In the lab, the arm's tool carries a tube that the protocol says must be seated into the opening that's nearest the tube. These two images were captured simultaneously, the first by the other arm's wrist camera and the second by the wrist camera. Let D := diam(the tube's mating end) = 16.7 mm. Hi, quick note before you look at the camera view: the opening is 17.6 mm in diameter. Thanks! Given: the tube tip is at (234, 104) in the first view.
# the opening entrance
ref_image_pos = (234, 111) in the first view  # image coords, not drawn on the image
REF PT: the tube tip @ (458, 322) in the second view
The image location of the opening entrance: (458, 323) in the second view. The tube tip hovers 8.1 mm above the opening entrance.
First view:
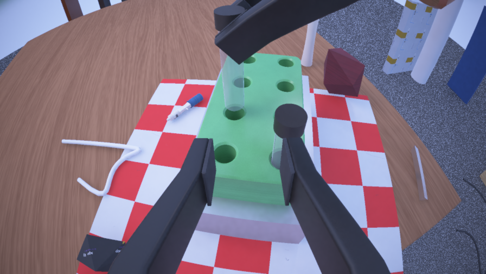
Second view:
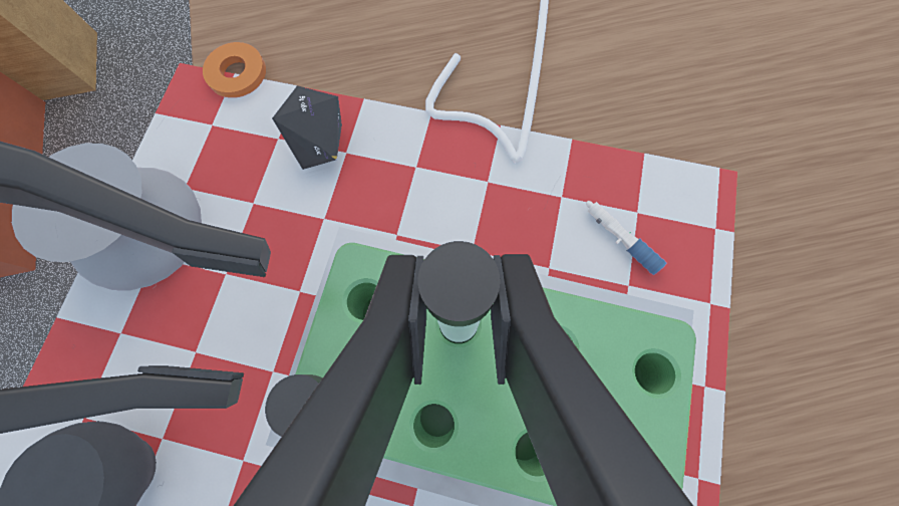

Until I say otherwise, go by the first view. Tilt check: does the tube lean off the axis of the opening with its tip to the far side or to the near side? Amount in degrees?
0°
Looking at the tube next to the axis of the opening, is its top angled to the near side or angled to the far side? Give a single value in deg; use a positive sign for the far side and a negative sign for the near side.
0
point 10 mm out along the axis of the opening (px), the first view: (234, 103)
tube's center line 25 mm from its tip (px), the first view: (233, 81)
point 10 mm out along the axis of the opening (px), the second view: (458, 321)
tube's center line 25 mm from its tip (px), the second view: (458, 314)
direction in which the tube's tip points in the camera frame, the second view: [0.02, 0.28, 0.96]
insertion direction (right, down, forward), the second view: [0.02, 0.28, 0.96]
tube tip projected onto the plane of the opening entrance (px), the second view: (458, 324)
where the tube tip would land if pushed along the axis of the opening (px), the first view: (235, 111)
